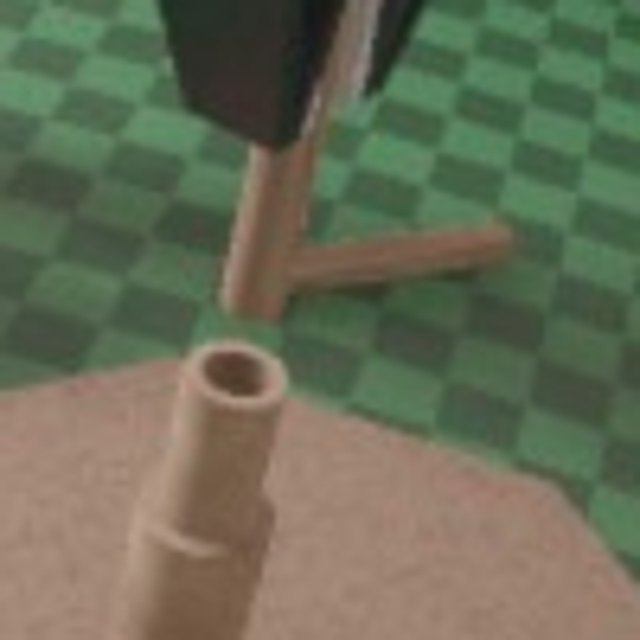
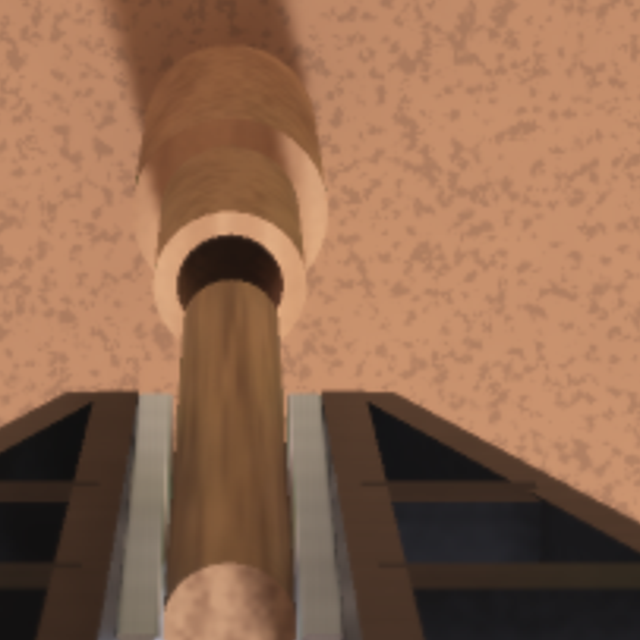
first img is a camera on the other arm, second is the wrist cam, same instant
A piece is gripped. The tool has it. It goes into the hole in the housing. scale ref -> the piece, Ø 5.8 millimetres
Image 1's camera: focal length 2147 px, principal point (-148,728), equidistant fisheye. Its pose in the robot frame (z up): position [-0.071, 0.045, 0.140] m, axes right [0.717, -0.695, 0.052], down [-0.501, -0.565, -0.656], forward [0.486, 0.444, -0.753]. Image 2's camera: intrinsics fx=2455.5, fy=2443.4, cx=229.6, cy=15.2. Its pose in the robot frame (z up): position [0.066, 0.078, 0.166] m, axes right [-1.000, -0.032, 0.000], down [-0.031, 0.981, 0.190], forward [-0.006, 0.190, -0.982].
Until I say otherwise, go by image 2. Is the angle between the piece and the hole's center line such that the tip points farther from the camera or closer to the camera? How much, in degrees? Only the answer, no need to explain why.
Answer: 0°
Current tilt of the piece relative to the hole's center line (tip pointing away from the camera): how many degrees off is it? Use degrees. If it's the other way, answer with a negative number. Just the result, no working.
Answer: 0
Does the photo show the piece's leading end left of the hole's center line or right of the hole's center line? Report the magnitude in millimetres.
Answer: 0 mm
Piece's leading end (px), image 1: (251,304)
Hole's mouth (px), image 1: (236,373)
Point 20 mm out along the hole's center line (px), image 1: (275,195)
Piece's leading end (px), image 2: (230,326)
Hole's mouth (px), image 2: (230,285)
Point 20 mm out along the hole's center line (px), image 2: (229,394)
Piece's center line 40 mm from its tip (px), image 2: (229,608)
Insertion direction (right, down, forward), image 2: [0.00, -0.19, 0.98]
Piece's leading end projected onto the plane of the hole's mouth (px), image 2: (230,285)
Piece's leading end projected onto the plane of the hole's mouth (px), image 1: (236,374)
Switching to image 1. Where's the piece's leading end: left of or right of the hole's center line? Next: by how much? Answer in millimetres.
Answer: 0 mm
